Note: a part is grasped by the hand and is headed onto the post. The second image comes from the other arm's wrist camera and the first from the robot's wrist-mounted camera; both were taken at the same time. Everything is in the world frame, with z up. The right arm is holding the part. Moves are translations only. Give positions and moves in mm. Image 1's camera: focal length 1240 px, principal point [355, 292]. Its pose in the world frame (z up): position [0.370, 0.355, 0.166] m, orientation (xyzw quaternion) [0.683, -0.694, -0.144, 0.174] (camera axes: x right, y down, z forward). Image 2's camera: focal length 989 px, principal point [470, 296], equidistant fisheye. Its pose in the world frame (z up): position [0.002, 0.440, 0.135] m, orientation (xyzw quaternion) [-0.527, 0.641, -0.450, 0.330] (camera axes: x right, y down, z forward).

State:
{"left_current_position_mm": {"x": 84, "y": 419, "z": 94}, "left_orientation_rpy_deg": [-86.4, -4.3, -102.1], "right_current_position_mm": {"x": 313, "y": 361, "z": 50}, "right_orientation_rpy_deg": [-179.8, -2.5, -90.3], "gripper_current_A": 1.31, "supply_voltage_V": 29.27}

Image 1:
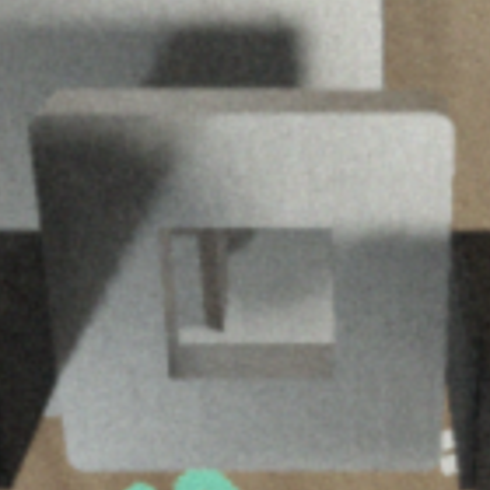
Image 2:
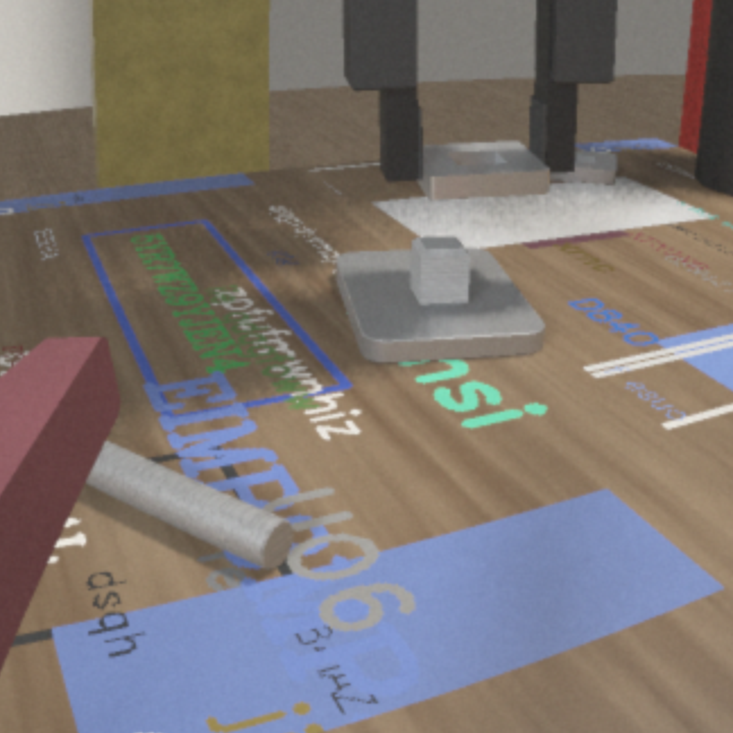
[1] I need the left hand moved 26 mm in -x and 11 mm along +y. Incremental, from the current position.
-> {"x": -26, "y": 11, "z": 0}
